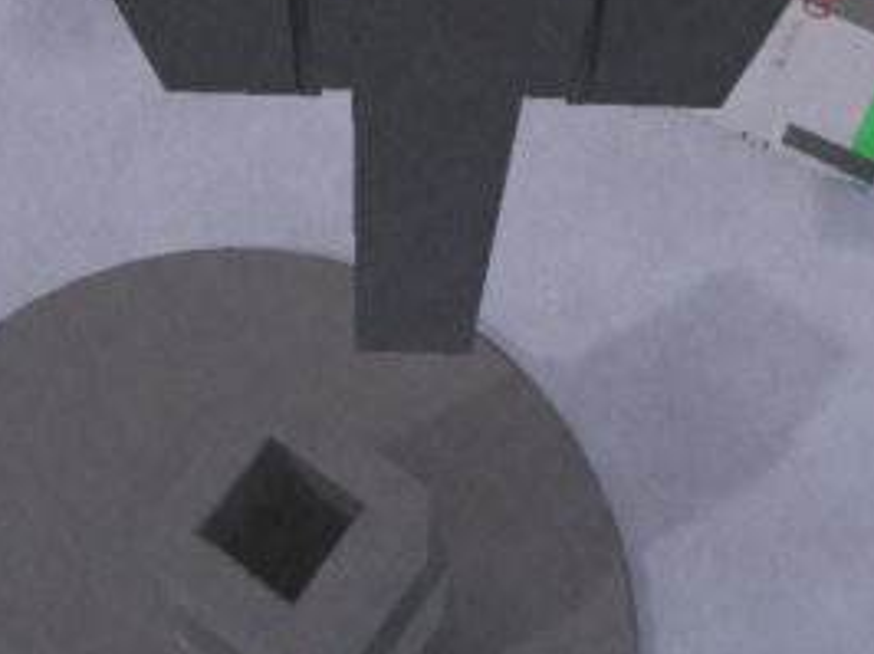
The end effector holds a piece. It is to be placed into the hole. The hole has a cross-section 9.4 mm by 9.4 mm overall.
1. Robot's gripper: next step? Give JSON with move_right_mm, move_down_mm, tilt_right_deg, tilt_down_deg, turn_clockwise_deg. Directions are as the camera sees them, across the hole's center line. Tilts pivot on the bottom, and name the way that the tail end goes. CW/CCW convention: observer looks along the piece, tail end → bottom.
{"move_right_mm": -10.3, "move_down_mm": 16.8, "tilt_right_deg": -1, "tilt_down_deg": -1, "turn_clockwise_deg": 34}

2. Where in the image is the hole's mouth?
(282, 518)

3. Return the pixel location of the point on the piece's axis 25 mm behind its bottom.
(423, 200)

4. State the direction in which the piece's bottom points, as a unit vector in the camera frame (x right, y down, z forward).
[-0.04, 0.39, 0.92]

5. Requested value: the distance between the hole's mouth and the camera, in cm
15.9 cm

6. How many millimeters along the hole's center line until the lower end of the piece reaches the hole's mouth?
Can't tell exactly from nearly end-on: about 0 to 13 mm. A side view would help.

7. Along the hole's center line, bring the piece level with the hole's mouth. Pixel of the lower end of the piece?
(414, 311)

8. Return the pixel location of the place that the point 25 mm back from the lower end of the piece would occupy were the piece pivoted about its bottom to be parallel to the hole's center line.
(415, 195)
